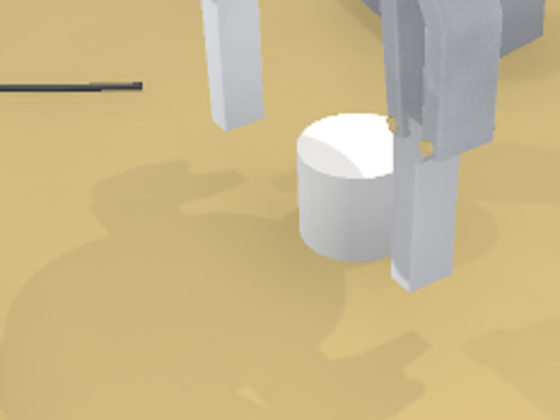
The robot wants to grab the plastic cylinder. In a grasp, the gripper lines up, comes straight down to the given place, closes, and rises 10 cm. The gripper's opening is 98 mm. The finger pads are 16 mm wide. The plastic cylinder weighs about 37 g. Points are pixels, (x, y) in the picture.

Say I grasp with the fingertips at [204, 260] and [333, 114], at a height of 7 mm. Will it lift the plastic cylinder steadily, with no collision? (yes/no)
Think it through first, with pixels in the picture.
Way in: clear.
Between the pads: nothing. They close 6 mm to the side of it.
Answer: no
